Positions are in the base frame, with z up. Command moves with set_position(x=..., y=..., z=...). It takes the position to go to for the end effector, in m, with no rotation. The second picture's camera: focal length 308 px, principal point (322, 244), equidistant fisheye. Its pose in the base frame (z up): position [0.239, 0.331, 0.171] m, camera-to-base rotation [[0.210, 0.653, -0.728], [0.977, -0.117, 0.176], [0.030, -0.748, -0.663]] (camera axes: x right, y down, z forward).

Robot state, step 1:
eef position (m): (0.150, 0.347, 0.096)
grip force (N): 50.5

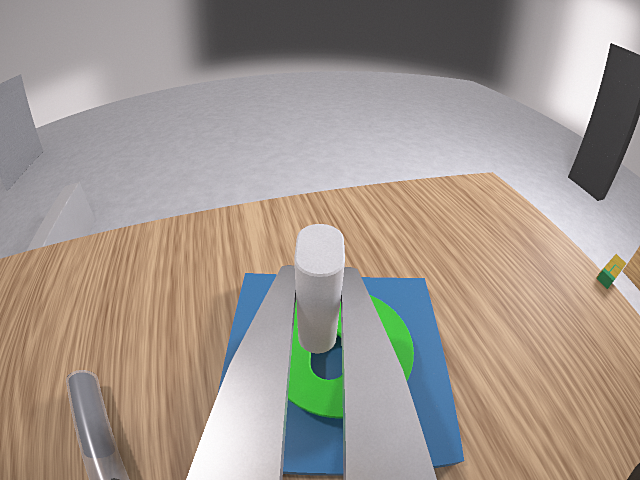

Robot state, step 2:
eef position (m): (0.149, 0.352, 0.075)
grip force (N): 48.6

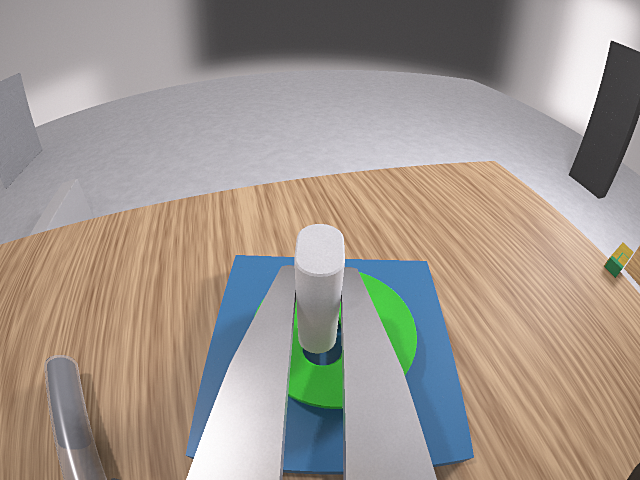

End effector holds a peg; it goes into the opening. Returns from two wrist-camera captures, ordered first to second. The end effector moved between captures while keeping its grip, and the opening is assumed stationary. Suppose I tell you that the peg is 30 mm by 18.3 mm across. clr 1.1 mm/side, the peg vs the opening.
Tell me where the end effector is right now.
(0.149, 0.352, 0.075)
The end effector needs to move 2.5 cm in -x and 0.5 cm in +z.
set_position(x=0.124, y=0.352, z=0.080)
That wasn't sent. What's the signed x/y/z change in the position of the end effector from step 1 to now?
(-0.001, 0.005, -0.021)
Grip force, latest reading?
48.6 N
